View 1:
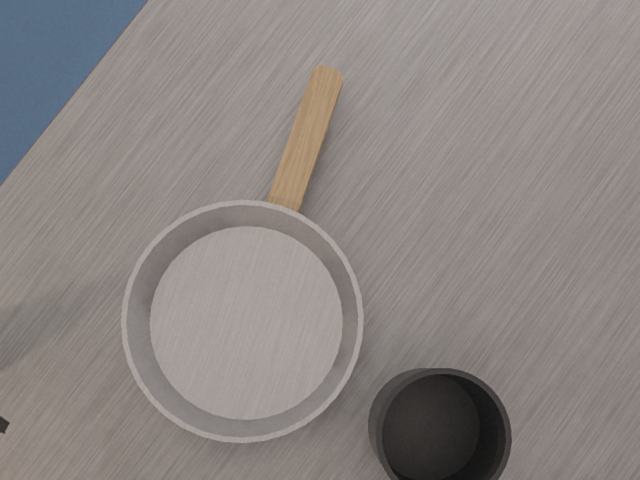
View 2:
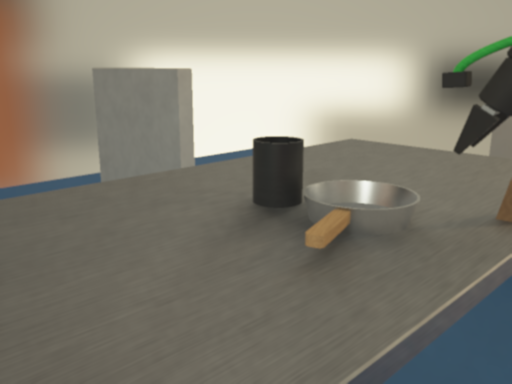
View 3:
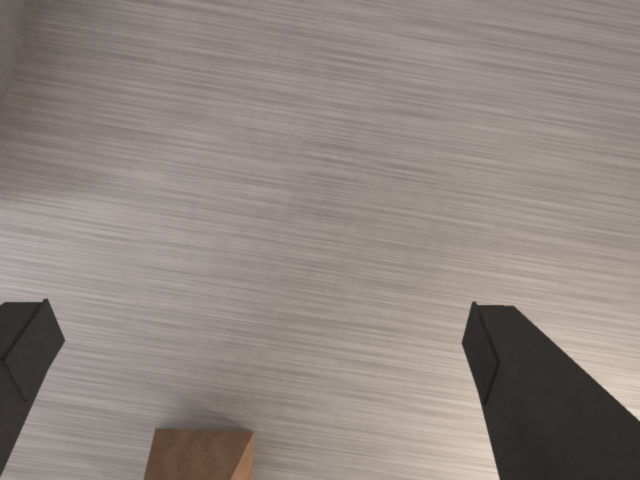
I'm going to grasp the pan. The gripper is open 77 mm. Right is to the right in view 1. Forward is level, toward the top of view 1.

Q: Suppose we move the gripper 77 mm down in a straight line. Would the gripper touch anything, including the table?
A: No.
